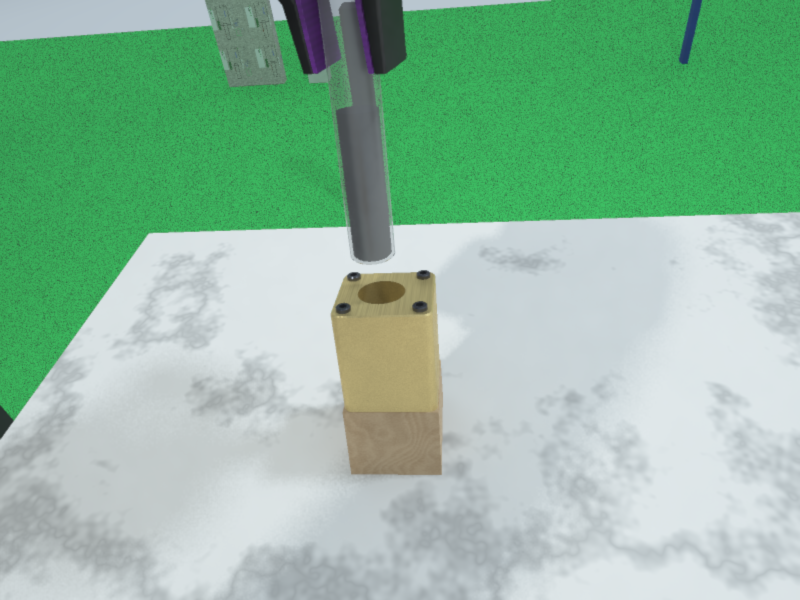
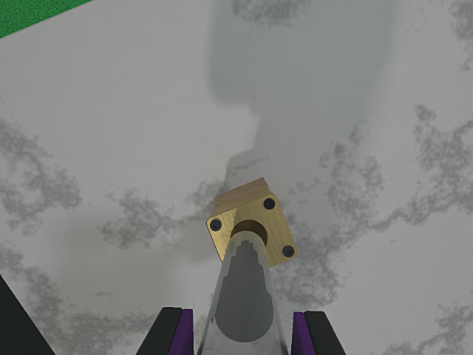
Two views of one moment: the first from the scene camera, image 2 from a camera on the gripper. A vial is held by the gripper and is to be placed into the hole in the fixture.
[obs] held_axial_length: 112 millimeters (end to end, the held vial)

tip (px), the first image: [373, 256]
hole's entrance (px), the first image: [381, 292]
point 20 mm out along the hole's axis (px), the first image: [377, 251]
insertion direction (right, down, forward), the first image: [0.07, 0.87, 0.48]
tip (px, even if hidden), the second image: [245, 249]
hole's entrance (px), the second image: [249, 238]
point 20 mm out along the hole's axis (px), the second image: [249, 248]
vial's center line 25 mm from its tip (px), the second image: [245, 266]
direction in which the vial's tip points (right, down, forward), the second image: [0.01, -0.03, 1.00]
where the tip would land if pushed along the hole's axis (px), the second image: [246, 240]
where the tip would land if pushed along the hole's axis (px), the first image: [377, 292]
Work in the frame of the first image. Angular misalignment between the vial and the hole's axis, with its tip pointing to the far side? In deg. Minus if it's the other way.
0
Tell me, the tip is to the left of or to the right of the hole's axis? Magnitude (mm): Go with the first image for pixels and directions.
2 mm left
